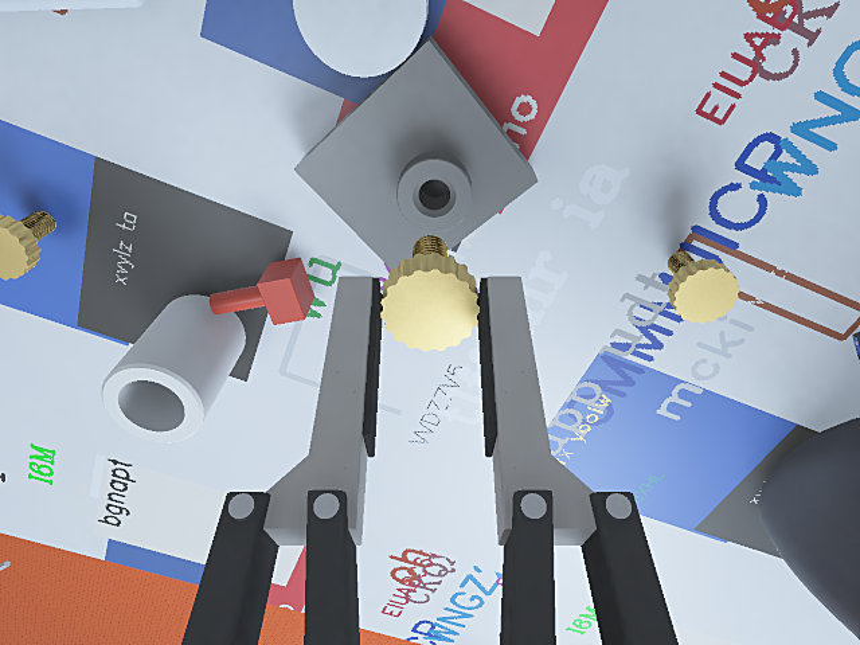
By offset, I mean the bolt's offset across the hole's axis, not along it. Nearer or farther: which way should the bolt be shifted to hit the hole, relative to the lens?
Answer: Farther

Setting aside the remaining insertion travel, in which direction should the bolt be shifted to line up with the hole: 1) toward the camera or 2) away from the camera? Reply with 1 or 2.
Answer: 2

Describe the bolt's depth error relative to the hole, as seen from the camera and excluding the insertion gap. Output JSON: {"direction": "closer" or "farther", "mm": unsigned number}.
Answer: {"direction": "closer", "mm": 1}

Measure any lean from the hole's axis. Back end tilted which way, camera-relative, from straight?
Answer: Away from the camera.

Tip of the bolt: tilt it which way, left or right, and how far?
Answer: 2.1° to the right

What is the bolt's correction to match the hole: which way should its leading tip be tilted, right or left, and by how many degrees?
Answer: Right, 2.1 degrees

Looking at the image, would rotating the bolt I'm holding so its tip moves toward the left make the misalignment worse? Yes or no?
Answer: Yes
